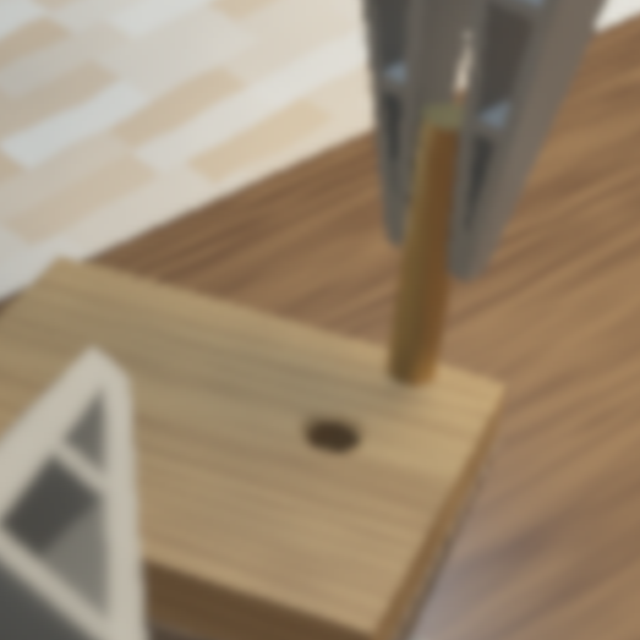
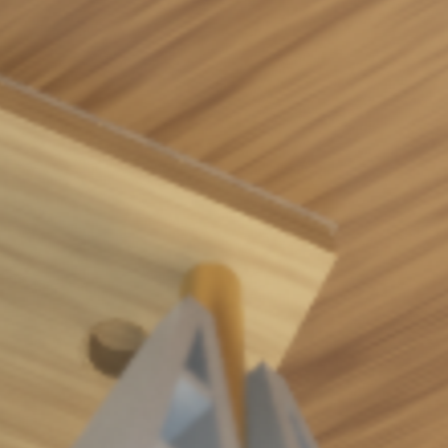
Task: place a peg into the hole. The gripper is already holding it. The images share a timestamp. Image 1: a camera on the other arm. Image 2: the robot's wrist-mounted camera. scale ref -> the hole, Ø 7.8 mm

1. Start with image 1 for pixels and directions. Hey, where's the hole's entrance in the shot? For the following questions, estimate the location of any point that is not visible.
(333, 432)
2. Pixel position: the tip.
(410, 371)
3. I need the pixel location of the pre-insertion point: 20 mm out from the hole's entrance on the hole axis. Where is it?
(349, 313)
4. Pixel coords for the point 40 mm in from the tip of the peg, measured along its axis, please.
(448, 126)
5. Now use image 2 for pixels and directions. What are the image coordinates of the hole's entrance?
(117, 353)
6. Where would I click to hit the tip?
(211, 291)
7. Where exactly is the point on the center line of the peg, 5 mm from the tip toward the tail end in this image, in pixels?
(210, 308)
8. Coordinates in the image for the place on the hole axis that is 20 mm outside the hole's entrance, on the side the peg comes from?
(105, 432)
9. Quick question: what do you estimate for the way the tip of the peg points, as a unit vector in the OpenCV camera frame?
[-0.01, -0.45, 0.89]
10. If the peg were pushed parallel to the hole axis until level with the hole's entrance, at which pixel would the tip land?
(211, 278)
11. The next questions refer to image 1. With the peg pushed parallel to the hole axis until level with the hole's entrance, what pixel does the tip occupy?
(407, 393)
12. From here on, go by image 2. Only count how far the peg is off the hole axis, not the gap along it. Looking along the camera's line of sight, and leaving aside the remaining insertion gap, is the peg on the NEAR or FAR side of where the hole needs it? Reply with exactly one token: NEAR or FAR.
NEAR
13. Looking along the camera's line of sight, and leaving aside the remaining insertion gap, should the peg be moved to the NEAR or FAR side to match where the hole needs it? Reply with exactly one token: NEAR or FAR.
FAR
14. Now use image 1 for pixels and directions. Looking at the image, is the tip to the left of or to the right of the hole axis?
Right
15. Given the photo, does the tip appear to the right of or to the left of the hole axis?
Right
